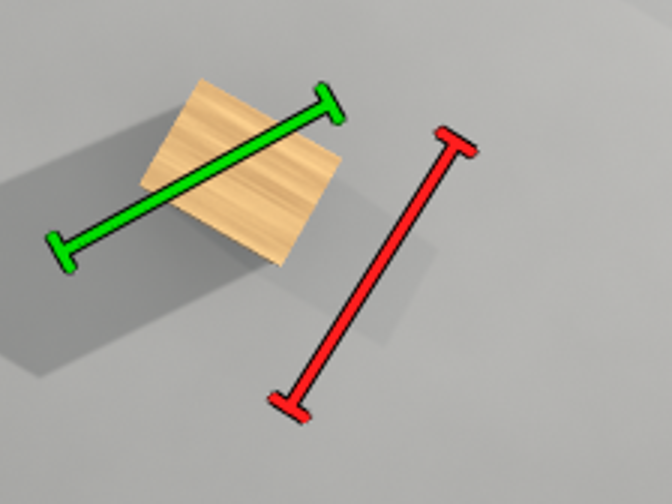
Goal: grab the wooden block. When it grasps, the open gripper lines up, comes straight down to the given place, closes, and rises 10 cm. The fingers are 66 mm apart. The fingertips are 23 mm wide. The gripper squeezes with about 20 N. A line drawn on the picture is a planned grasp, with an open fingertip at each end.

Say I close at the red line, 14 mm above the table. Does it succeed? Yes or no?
No
